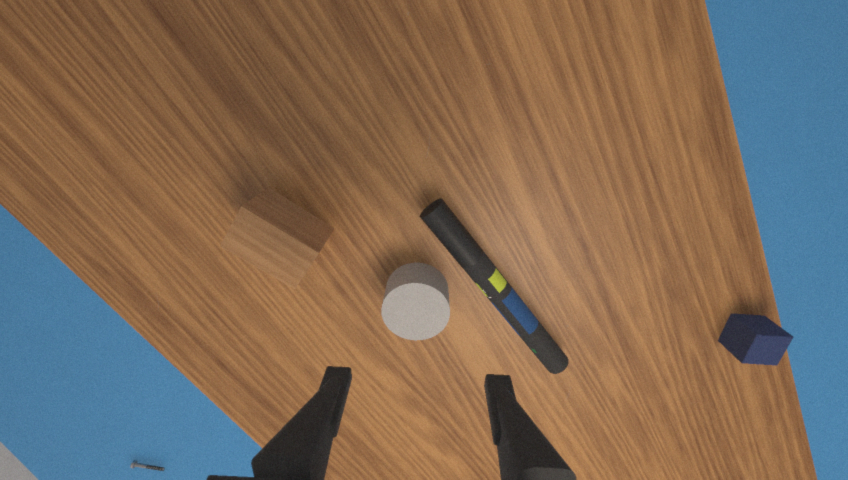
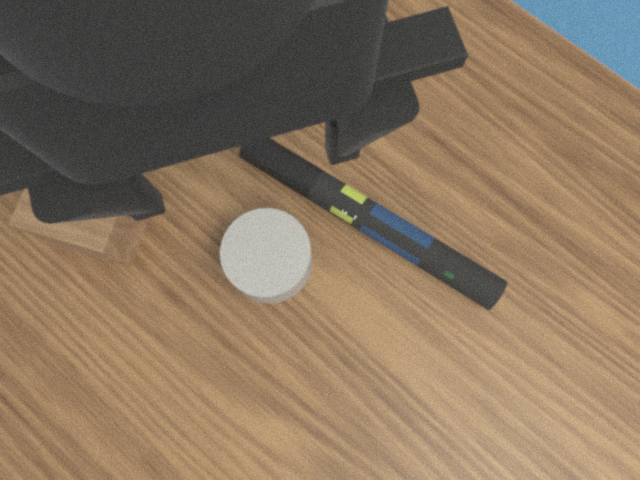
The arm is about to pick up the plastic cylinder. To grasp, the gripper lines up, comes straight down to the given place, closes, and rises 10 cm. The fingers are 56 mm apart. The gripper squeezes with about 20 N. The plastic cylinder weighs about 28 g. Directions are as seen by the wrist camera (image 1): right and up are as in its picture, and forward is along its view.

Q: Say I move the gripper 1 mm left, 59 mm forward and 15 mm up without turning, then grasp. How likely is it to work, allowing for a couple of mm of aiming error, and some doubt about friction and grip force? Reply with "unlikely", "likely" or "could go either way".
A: could go either way
